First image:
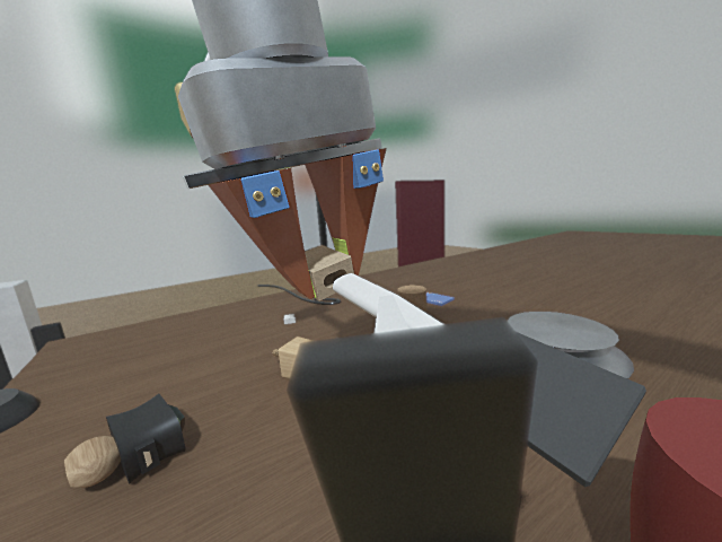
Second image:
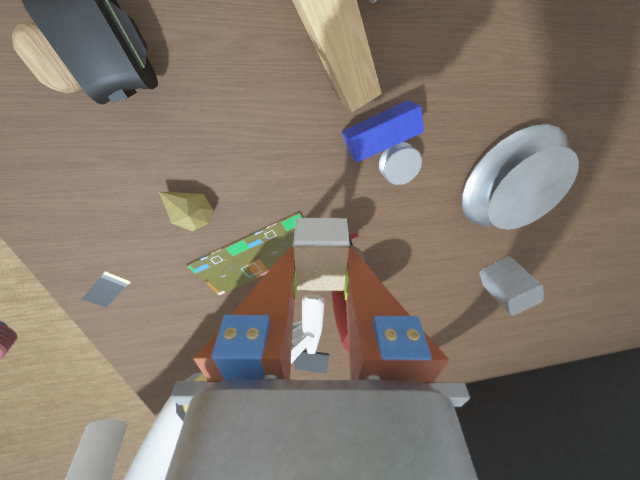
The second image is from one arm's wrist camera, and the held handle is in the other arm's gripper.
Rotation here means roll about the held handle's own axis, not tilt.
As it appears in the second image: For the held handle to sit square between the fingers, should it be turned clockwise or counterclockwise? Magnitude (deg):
7° counterclockwise
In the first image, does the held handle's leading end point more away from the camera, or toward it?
away
